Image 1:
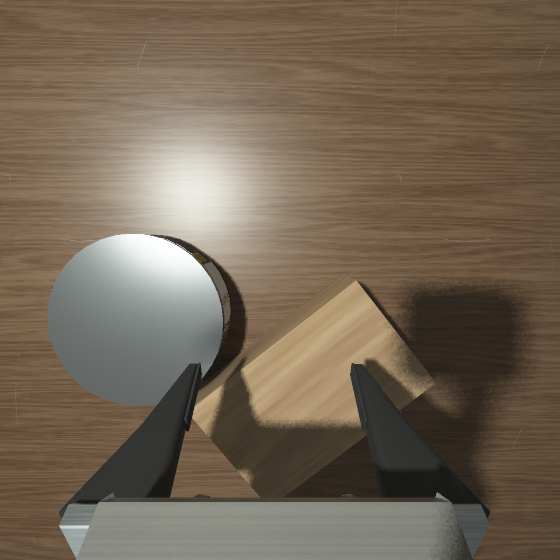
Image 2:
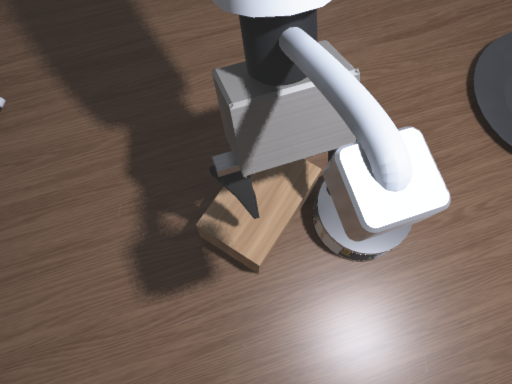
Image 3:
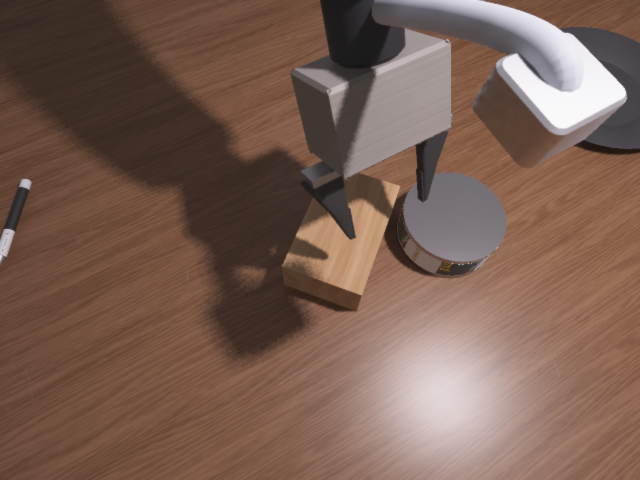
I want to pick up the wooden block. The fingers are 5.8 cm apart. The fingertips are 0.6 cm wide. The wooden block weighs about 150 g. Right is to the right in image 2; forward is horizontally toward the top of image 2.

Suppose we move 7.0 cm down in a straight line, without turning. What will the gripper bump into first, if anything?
The wooden block
